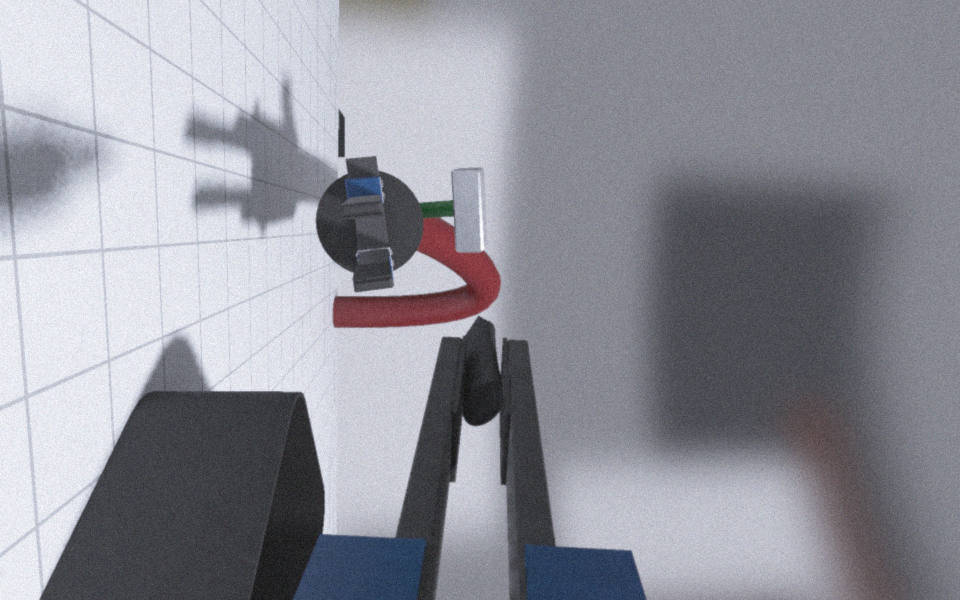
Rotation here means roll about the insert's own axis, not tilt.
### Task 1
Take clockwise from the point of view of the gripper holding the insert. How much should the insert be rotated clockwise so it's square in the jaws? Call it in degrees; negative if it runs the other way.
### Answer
-29
